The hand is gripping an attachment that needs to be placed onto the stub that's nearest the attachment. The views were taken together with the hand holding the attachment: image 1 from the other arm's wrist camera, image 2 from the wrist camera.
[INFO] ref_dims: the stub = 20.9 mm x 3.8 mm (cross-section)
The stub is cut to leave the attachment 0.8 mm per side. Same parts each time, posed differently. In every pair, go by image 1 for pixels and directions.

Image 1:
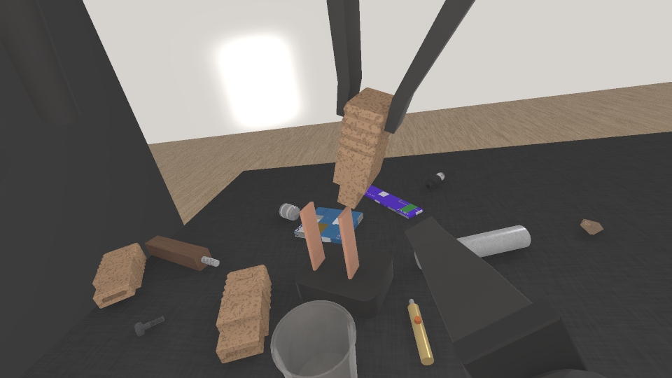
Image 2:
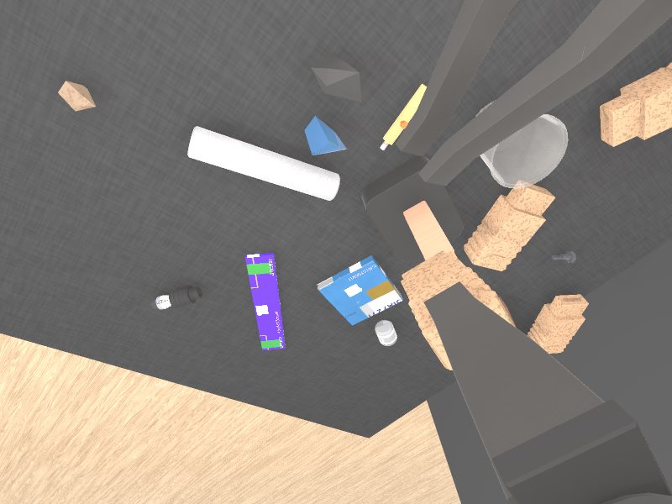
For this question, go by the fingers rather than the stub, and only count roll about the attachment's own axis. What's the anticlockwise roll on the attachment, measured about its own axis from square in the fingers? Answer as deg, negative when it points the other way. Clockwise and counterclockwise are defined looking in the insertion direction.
0.0
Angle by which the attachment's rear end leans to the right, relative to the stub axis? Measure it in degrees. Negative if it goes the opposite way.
14.9
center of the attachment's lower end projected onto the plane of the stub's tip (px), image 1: (354, 205)

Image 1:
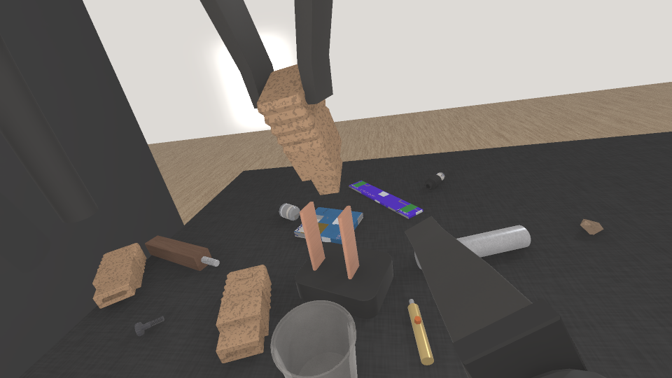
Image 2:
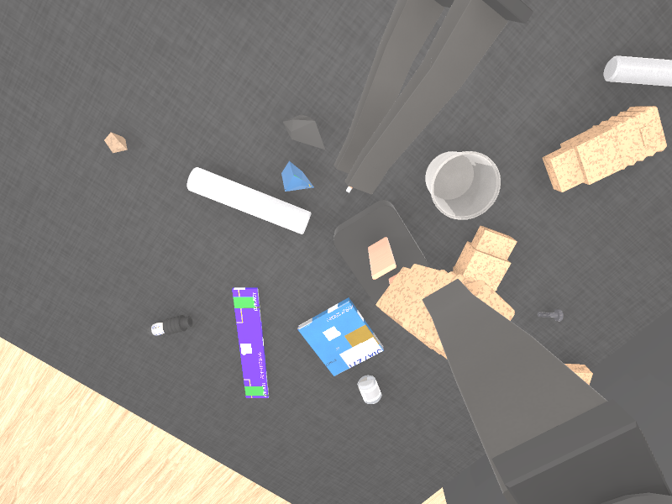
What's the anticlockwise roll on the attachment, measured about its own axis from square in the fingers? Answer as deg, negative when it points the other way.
15.5
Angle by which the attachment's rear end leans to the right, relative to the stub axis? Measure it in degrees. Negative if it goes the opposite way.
-12.2
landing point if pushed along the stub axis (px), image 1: (337, 214)

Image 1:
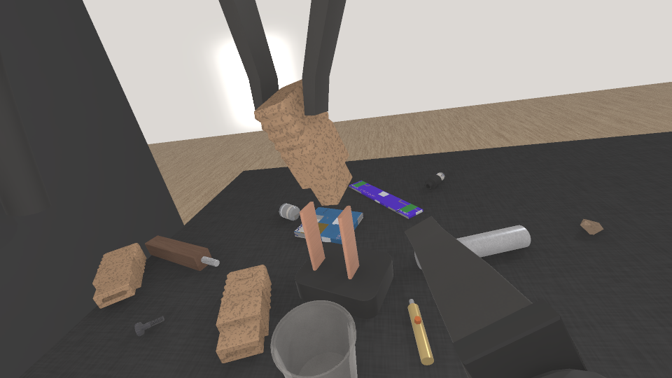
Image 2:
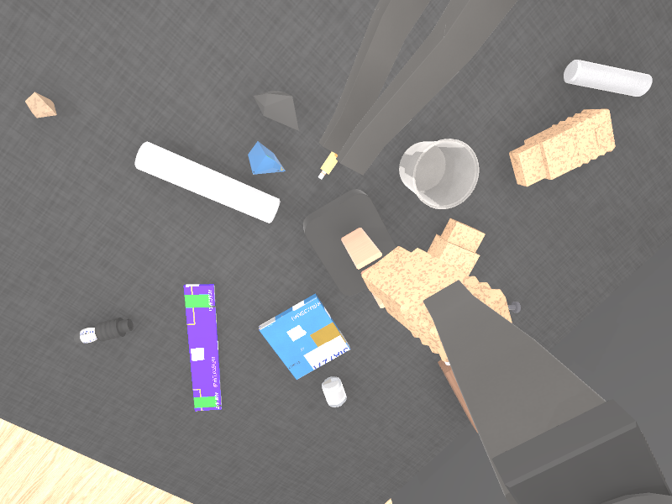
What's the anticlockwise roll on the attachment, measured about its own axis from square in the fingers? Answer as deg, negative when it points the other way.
-1.1
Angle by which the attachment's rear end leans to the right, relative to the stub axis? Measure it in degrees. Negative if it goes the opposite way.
-17.6
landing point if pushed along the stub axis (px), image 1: (341, 215)
